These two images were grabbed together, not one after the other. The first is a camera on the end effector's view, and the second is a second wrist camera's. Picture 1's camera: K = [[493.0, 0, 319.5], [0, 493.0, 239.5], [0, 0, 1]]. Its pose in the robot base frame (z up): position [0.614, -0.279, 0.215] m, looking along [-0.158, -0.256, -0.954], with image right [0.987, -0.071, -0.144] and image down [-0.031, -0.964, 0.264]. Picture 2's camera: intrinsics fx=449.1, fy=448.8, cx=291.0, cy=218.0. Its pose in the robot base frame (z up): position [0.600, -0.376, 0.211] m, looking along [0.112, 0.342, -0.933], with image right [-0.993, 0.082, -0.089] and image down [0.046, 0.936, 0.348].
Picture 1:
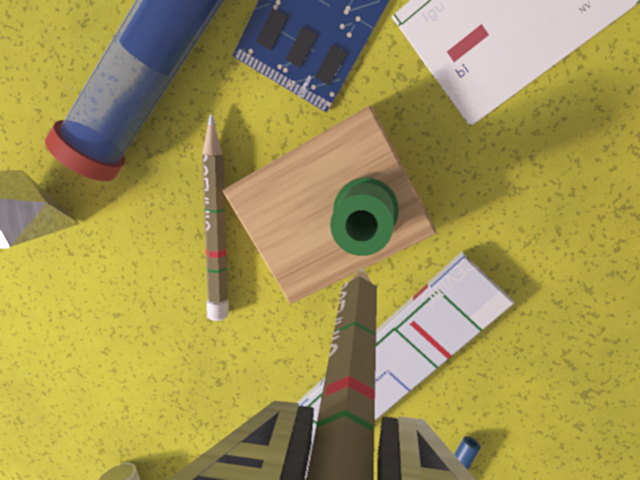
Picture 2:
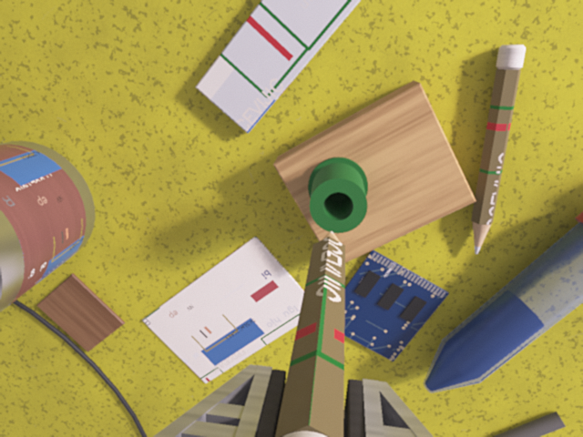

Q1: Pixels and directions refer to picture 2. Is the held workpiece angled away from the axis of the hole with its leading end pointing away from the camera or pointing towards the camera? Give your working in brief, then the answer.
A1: If it were straight, the held workpiece would be seen about 22° from end-on
It's seen about 20° from end-on
Its rear end leans 22 - 20 = 2° towards the camera, so its leading end points away from the camera
So: away

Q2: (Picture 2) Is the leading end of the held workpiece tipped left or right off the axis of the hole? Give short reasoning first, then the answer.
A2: Leading end at [331, 232]
50 mm back along its center line: [322, 316]
If it were straight, that would be at [329, 325]
The difference has a component of 6.5 px left
At about 4.94 px/mm, that's 6.5 / 4.94 = 1.3 mm
Its rear end leans asin(1.3 / 50) = 1° that way, so its leading end points right
So: right

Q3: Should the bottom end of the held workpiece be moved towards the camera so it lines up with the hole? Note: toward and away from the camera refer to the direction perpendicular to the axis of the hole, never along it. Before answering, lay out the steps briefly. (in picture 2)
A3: Picture 2: leading end at [331, 232], hole at [338, 206]
Picture 1: leading end at [362, 270], hole at [361, 225]
Let g be the gap along the axis, d the offset away from picture 2's camera, and s the offset to the right in picture 2
s ≈ -2.5 mm
In picture 2 it looks 8.0 mm out along the axis: 0.32 g + 0.95 d + 0.02 s = 8.0
In picture 1 it looks 12.1 mm out along the axis: 0.25 g - 0.94 d + 0.25 s = 12.1
Solving: g = 36.5 mm, d = -3.8 mm
So: no
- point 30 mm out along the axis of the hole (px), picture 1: [355, 250]
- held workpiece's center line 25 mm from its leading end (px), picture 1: [358, 309]
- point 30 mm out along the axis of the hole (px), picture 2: [339, 236]
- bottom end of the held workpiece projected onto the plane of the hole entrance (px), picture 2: [331, 196]
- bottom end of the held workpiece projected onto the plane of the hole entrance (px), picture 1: [368, 236]

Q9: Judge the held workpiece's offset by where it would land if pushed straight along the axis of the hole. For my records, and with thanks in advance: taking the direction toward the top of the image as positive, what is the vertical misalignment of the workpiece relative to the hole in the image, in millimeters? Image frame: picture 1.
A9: -3.9 mm
